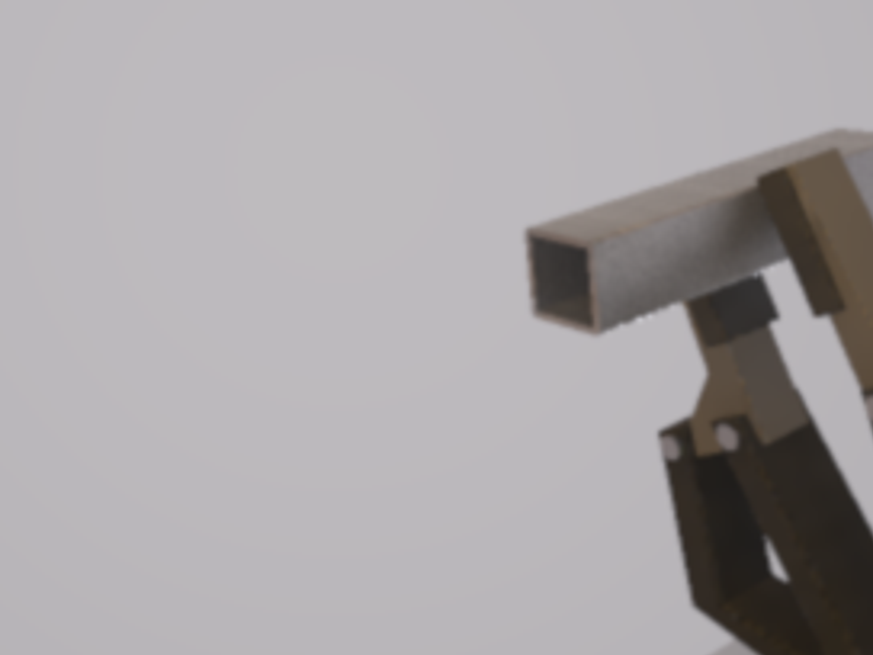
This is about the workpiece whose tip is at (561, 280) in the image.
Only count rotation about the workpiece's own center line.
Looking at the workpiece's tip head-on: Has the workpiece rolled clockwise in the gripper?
yes

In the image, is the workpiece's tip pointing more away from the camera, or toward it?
toward

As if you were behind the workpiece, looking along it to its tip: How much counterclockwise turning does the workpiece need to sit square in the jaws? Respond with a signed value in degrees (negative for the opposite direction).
-25
